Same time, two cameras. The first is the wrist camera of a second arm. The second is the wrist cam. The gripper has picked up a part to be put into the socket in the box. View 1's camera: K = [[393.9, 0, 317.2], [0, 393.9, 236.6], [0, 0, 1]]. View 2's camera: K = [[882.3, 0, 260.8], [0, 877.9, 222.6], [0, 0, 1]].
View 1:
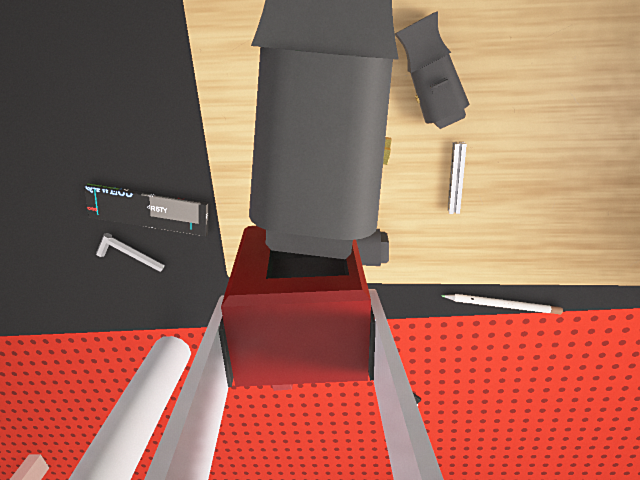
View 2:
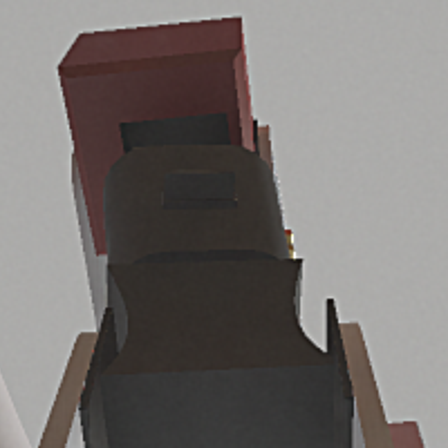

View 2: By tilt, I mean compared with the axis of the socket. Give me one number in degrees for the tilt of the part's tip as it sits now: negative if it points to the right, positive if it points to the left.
+6°

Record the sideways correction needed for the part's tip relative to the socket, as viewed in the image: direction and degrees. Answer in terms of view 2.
Right, 6°

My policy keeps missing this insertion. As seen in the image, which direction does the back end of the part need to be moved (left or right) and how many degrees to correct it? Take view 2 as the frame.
Left, 6 degrees

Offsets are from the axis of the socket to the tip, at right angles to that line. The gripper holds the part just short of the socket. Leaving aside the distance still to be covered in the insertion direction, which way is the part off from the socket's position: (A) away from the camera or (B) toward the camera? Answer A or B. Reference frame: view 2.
A

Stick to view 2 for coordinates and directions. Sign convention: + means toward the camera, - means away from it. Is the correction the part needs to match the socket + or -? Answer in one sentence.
The correction is +.

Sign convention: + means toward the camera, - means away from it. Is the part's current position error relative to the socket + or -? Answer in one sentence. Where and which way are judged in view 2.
The error is -.

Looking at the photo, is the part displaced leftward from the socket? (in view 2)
No

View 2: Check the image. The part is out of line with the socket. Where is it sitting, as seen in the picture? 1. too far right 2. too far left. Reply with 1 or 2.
1

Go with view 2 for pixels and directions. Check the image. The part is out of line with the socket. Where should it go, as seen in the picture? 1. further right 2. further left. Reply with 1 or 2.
2

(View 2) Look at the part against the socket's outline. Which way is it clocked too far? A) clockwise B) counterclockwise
A

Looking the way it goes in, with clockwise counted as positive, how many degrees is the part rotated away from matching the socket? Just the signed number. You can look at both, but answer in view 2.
+8

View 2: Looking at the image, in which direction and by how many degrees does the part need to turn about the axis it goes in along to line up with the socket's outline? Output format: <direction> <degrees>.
counterclockwise 8

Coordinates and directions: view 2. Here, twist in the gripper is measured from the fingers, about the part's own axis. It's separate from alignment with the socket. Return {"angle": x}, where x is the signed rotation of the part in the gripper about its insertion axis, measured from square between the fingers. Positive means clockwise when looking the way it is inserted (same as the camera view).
{"angle": 4}

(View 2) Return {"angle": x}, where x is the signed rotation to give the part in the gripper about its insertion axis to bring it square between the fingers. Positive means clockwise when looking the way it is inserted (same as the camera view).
{"angle": -4}

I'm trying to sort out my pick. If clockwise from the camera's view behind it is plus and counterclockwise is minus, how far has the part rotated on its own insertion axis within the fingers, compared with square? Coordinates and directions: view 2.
4°
